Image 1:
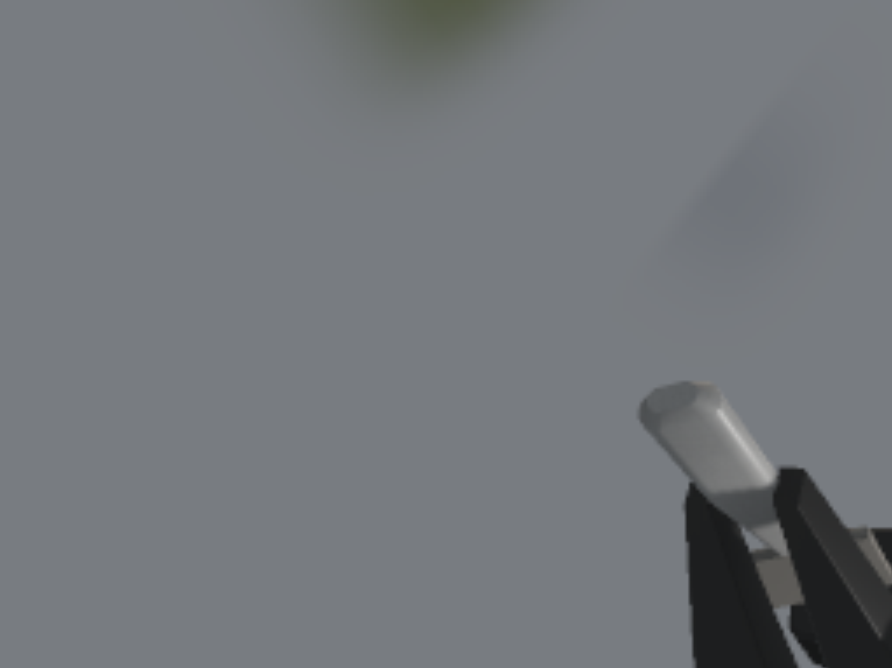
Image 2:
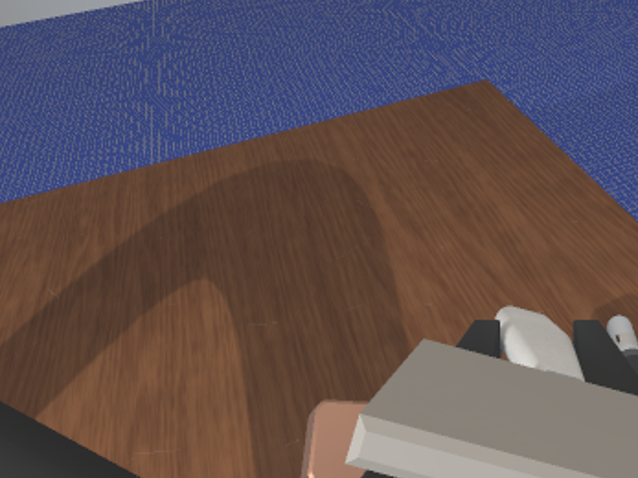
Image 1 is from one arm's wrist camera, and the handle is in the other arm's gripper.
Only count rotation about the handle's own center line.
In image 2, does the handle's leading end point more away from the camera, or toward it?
Away
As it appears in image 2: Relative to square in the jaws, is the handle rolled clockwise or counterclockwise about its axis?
Clockwise
